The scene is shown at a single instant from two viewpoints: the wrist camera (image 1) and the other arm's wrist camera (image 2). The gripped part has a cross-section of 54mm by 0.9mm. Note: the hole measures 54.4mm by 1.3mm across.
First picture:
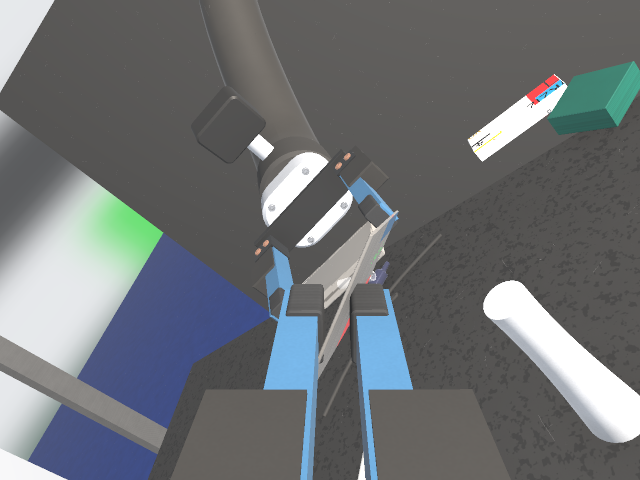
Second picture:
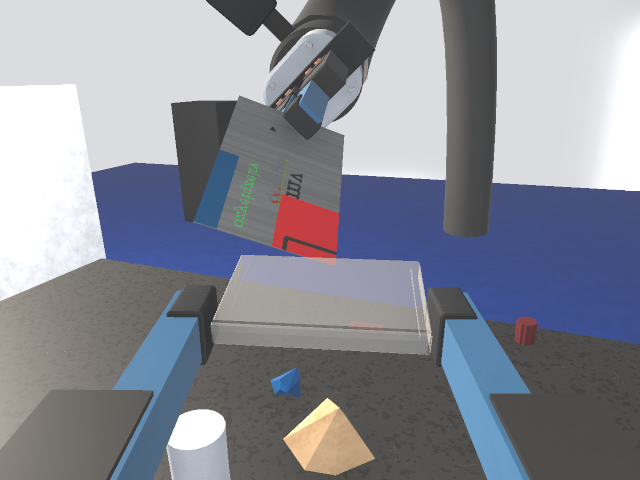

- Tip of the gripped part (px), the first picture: (372, 269)
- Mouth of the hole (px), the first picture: (333, 292)
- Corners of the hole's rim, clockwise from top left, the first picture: (294, 327), (373, 253), (375, 255), (296, 329)
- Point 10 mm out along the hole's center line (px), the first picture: (333, 302)
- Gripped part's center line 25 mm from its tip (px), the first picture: (364, 281)
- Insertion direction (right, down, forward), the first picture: [0.03, -0.34, 0.94]
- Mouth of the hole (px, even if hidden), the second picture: (329, 265)
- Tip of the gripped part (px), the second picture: (266, 244)
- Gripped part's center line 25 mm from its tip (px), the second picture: (275, 199)
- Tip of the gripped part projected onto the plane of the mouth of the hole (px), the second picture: (260, 262)
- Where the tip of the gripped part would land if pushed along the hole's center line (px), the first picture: (370, 258)

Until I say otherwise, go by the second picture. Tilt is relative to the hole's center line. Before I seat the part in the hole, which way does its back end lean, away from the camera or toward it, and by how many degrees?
Toward the camera, by 16 degrees.

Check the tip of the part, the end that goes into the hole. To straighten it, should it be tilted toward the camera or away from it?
Toward the camera

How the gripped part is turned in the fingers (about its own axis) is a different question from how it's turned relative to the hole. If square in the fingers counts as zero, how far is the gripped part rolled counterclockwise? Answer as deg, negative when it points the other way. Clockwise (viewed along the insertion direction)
-23

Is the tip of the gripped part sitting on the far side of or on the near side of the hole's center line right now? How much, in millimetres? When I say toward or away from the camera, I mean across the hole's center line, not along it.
5.6 mm to the far side

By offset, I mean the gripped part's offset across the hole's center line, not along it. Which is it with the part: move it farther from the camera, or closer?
Move it closer to the camera, 5.6 mm.

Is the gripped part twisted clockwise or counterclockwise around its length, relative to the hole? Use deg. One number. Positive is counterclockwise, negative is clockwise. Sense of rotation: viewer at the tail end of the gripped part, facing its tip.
23

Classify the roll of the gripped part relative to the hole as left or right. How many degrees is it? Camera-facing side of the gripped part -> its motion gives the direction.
23° right

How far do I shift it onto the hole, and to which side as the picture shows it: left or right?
22.9 mm to the right

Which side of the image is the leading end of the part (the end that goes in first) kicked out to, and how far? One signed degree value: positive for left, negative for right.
-4°

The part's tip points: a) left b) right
b

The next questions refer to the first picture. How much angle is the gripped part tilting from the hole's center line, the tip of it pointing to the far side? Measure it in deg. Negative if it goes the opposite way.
13

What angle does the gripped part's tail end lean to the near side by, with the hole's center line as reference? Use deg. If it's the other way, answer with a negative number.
13
